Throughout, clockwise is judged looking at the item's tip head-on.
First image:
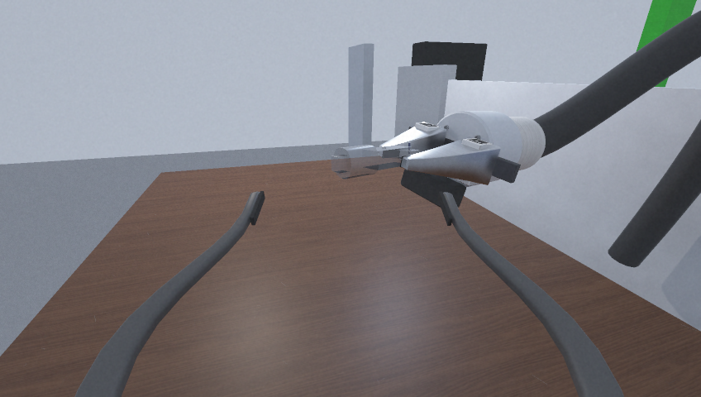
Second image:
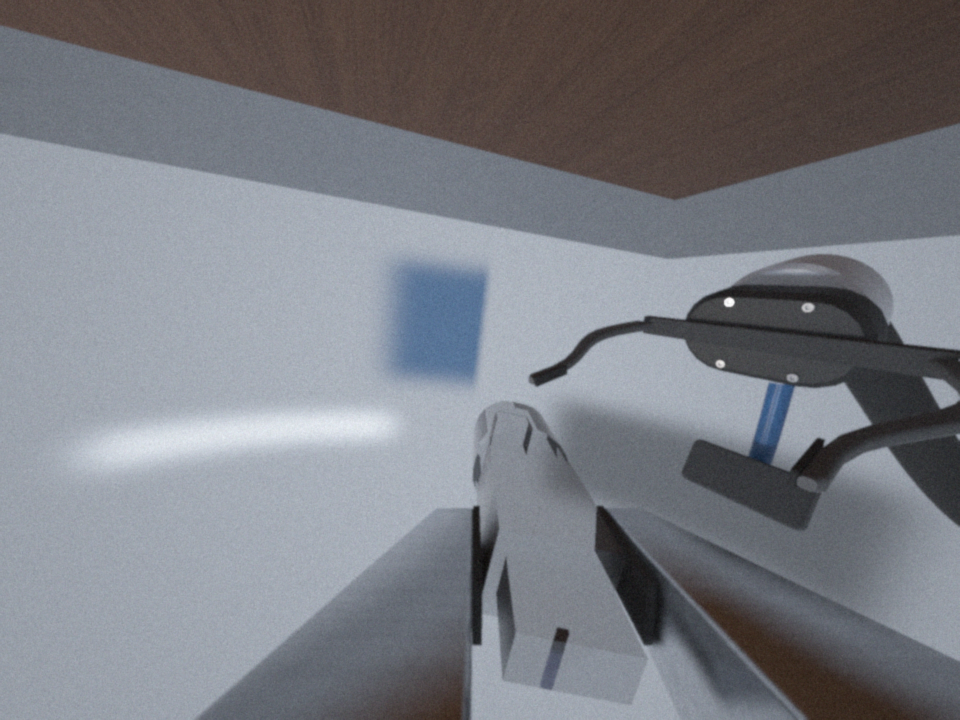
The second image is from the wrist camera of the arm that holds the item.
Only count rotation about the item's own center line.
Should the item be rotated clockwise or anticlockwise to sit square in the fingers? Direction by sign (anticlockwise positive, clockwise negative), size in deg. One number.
-13
